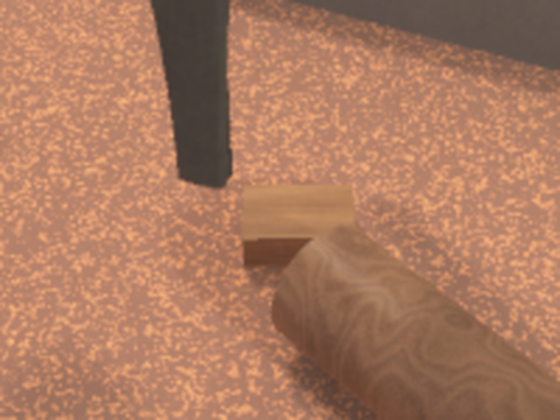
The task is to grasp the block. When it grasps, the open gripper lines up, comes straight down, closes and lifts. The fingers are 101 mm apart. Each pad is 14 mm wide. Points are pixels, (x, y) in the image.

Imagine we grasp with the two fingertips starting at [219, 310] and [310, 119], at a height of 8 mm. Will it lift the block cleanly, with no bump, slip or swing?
Yes
